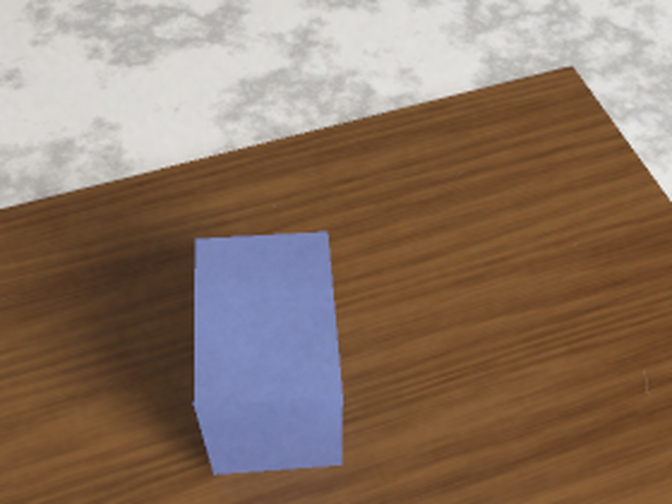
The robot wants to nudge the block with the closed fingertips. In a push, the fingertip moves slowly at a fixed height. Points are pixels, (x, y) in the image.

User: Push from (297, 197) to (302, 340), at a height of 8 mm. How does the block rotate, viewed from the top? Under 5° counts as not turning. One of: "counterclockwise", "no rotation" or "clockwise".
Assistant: clockwise
